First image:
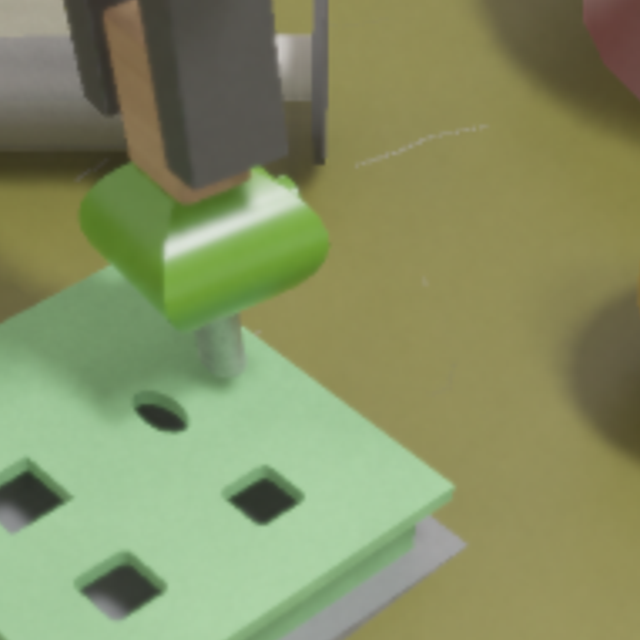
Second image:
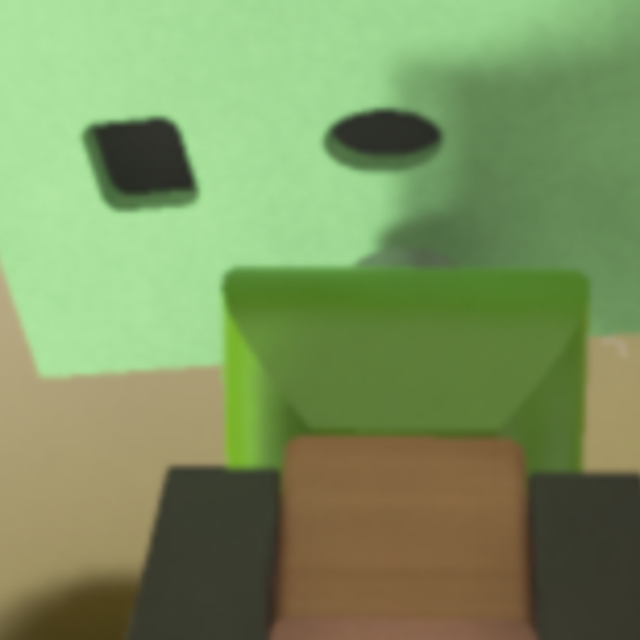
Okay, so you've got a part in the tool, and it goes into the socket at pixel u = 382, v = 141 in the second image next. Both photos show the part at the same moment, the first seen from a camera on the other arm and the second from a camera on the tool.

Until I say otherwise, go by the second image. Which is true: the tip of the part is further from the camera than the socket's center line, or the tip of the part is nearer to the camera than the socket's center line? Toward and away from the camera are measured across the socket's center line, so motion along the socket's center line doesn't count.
Further
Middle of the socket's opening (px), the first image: (160, 411)
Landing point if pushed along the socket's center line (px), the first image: (222, 376)
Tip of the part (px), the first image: (222, 361)
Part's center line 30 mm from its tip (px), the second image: (403, 535)
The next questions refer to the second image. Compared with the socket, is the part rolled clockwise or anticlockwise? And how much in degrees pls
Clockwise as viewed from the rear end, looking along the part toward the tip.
Clockwise, 13 deg
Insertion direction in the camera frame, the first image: [-0.02, 0.69, 0.73]
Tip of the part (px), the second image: (405, 276)
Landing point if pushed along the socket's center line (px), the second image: (412, 256)
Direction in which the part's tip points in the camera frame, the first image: [0.14, 0.77, 0.62]
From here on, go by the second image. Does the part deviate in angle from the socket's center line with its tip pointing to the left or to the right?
Left
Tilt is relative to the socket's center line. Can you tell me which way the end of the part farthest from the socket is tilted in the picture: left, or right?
Right
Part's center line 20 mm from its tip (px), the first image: (198, 215)
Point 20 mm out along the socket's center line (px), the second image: (319, 308)
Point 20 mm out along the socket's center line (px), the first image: (159, 280)
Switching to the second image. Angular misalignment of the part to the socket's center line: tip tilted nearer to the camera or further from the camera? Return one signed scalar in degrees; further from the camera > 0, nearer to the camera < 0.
7
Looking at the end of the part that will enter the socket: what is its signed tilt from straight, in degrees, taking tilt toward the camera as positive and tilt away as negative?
-7°
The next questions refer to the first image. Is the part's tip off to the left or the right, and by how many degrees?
The right, 9°
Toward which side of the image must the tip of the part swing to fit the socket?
Left
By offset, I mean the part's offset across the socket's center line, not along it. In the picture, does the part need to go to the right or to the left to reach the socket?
It needs to go to the left.
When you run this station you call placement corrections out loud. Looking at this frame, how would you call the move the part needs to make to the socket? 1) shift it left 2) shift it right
1
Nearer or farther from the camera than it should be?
farther
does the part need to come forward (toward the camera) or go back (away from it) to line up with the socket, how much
forward, 6.2 mm
